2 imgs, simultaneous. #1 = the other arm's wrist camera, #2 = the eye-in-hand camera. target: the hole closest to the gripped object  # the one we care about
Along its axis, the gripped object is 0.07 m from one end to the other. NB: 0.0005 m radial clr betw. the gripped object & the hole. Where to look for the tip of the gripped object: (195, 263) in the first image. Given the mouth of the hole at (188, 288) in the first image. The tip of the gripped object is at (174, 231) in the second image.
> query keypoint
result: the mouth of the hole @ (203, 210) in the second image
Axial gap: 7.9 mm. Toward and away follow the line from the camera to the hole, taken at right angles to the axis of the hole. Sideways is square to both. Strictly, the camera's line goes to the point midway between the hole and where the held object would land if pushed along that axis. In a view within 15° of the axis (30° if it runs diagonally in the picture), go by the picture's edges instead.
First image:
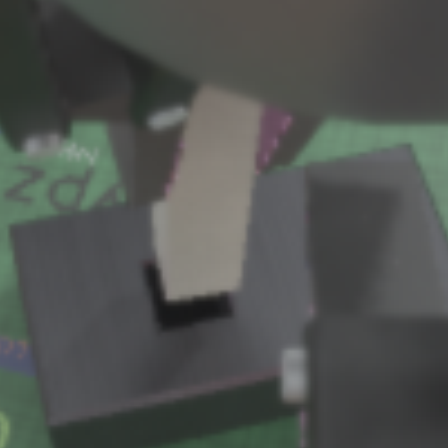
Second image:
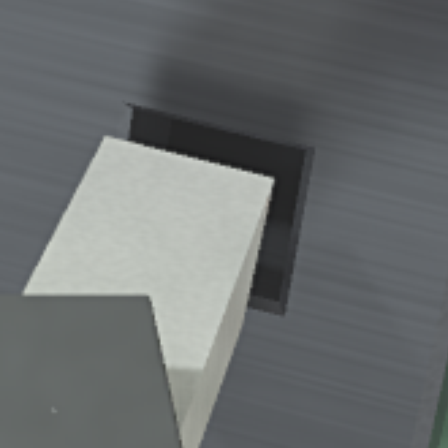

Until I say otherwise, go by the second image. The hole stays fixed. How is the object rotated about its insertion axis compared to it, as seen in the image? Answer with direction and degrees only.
clockwise 2 degrees
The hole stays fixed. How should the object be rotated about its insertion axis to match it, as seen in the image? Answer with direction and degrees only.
counterclockwise 2 degrees
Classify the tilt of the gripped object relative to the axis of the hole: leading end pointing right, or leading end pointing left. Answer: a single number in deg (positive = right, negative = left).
-2
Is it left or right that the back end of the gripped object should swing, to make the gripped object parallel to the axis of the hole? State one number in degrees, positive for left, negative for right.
2
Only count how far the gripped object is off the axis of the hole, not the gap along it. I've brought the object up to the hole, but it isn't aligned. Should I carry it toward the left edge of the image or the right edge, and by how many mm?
The right edge, 1.4 mm
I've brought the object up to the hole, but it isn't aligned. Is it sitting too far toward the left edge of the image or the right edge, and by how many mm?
The left edge, 1.4 mm
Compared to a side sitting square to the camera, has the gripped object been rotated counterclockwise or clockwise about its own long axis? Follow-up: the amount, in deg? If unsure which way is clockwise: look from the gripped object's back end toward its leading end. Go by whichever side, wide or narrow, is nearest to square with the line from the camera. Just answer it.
Counterclockwise, 10 degrees
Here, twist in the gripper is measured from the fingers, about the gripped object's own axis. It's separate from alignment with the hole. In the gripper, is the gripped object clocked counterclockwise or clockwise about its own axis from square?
Clockwise
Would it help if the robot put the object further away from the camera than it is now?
Yes
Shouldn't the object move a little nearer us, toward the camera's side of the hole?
No
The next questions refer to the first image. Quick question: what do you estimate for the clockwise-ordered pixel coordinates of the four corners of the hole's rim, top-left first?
(143, 264), (215, 249), (234, 312), (159, 329)
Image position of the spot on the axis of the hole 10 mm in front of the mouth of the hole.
(187, 263)
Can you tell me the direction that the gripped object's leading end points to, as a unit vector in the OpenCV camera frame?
[-0.08, 0.58, 0.81]
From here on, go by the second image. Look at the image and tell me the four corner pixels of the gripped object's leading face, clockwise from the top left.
(105, 136), (274, 178), (242, 325), (78, 282)
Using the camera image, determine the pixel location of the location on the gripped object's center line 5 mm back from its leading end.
(162, 259)
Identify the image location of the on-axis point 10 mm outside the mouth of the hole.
(175, 265)
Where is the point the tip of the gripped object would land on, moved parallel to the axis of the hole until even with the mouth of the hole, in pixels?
(196, 189)
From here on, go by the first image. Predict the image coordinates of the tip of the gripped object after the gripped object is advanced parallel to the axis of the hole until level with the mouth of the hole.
(196, 282)
